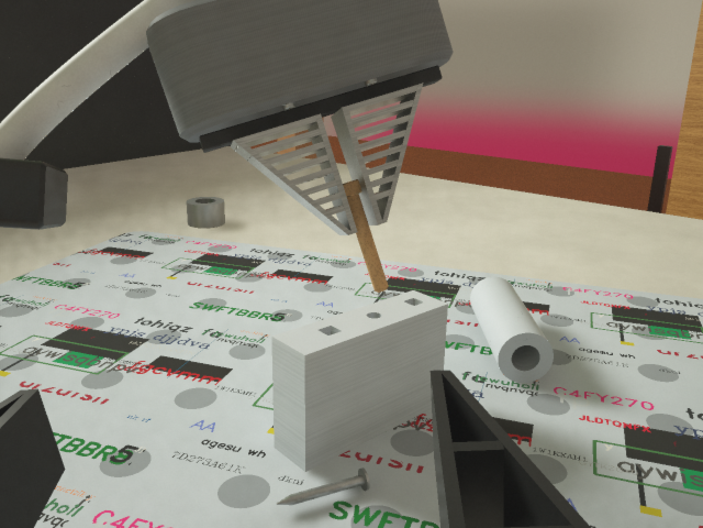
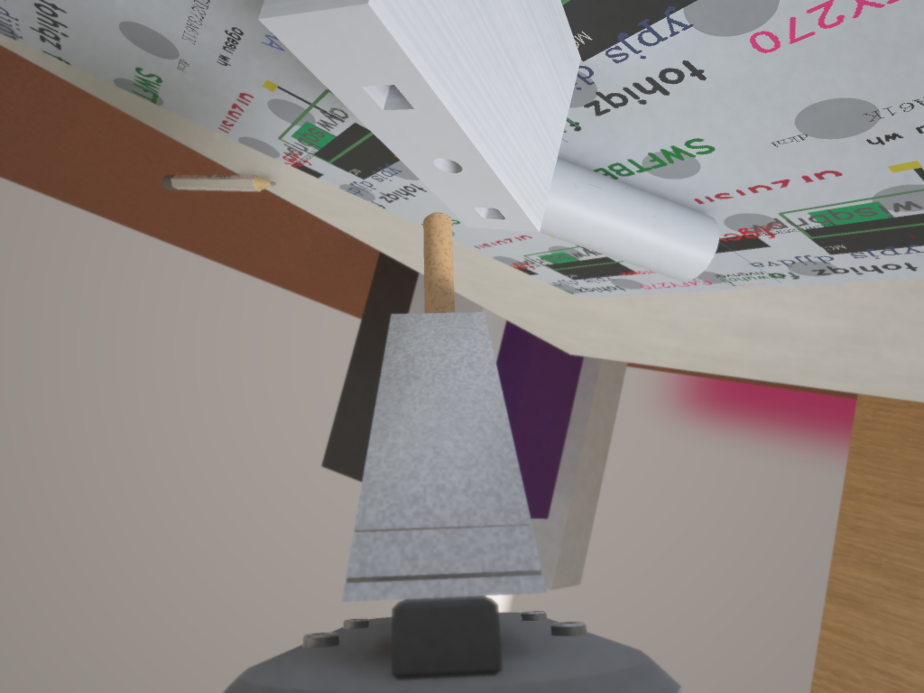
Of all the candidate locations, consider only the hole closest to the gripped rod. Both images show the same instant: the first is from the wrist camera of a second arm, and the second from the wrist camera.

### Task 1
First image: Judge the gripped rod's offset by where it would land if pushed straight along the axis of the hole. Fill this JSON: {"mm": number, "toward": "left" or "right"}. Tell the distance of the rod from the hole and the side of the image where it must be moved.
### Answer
{"mm": 3.1, "toward": "left"}
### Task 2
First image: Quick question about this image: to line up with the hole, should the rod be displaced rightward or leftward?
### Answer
It should be displaced leftward.
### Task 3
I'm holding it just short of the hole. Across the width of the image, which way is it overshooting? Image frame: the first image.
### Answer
To the right.
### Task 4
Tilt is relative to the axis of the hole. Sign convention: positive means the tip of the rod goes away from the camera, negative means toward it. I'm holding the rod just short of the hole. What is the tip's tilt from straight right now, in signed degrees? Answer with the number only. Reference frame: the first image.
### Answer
-10
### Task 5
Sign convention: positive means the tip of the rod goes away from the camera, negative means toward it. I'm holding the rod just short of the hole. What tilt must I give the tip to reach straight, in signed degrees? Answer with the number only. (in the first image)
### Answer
10
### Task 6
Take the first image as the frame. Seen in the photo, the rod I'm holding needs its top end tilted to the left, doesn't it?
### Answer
No
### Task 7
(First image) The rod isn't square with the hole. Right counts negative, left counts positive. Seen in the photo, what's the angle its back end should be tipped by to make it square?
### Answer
-19°
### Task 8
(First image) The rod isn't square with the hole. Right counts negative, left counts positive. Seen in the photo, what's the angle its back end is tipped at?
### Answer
19°
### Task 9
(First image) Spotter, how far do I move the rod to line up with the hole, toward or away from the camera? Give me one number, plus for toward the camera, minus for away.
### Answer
+1.3 mm
